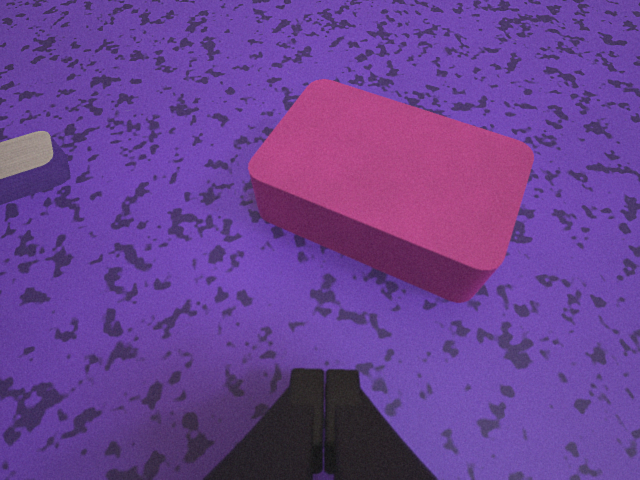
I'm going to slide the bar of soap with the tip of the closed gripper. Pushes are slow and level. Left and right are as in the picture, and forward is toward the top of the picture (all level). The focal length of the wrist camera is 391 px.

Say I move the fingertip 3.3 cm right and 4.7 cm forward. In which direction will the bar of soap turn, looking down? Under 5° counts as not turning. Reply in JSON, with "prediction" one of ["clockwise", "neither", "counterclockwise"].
{"prediction": "counterclockwise"}

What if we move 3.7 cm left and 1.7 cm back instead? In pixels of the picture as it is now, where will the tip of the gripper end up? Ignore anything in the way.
[177, 456]
